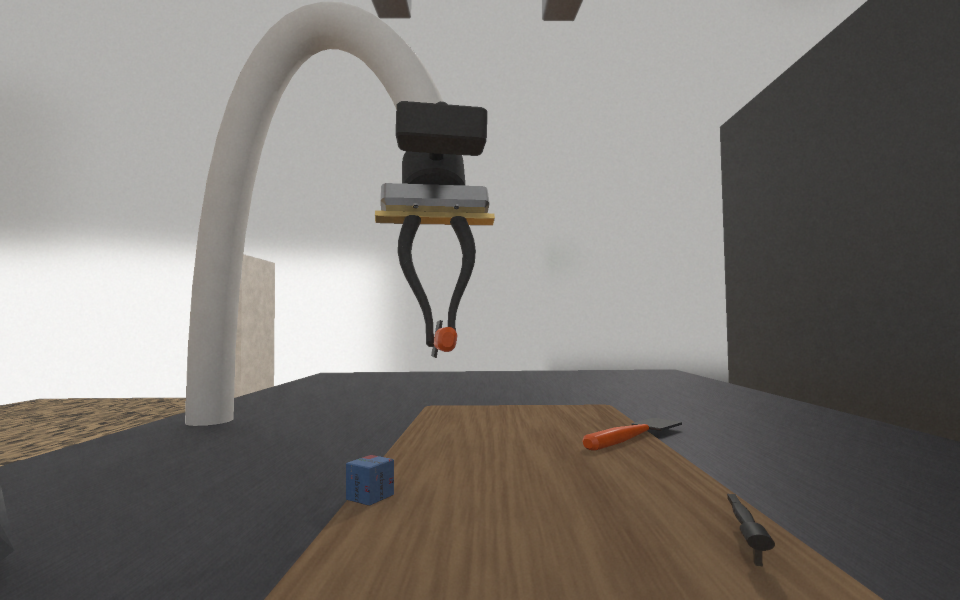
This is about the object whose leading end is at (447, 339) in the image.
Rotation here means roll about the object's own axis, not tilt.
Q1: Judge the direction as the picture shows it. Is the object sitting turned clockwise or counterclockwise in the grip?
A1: clockwise
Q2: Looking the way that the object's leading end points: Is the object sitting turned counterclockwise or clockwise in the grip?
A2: counterclockwise
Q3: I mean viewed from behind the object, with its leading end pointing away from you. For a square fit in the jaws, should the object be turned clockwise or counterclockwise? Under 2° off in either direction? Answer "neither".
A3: clockwise
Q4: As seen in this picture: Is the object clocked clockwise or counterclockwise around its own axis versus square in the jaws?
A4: clockwise
